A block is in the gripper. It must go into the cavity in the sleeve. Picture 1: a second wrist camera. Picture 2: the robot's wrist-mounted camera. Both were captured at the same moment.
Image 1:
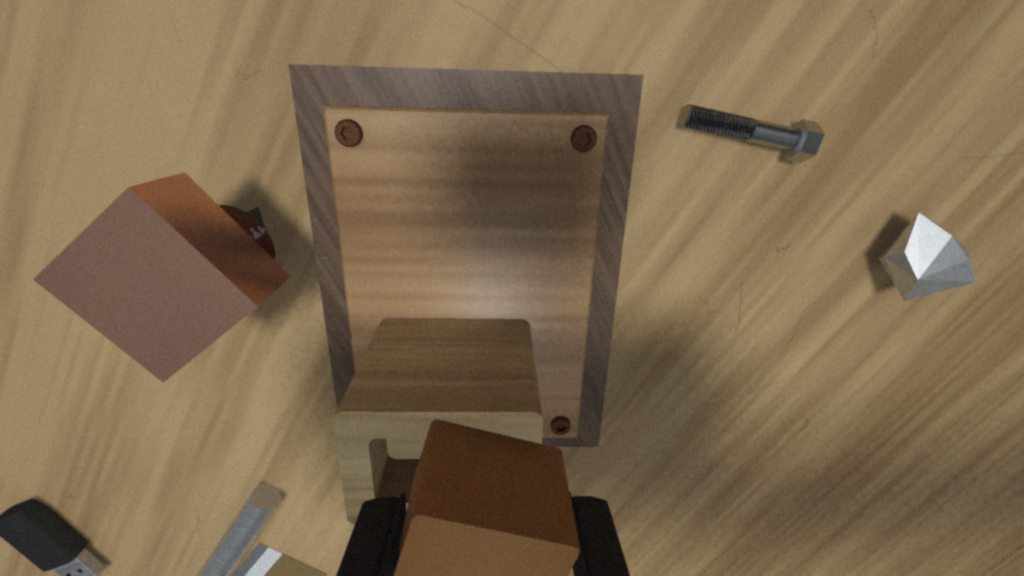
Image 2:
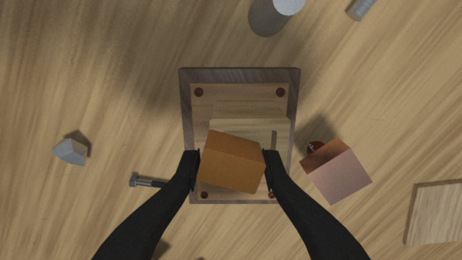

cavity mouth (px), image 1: [440, 471]
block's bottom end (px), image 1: [487, 464]
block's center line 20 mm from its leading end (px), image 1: [485, 555]
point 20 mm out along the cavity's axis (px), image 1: [427, 564]
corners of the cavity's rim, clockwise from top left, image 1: [367, 438], [510, 438], [508, 502], [375, 503]
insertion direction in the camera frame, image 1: [-0.03, -0.38, 0.92]
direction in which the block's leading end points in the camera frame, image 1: [-0.03, -0.38, 0.92]
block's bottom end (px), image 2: [230, 149]
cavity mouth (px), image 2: [249, 145]
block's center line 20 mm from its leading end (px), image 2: [230, 170]
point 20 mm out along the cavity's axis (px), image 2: [253, 165]
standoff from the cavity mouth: 0 mm
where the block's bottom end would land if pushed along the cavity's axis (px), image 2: [230, 149]
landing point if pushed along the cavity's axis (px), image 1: [487, 463]

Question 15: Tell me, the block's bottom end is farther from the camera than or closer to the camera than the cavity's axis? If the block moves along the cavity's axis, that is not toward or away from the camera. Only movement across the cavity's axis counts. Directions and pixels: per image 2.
farther

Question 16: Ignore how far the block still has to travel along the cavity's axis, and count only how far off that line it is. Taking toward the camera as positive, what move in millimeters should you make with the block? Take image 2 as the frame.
1 mm

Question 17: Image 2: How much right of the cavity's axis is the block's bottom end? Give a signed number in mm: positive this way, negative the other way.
-10

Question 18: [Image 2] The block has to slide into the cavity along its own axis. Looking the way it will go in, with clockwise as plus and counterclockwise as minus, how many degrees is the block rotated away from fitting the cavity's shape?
+16°

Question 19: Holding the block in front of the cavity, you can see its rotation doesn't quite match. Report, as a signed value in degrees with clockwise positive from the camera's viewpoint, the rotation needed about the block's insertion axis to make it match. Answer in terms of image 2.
-16 degrees

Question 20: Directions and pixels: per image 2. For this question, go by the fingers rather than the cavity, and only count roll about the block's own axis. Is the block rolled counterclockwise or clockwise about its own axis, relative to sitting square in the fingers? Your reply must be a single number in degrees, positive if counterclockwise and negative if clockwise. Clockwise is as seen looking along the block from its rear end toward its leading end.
-16
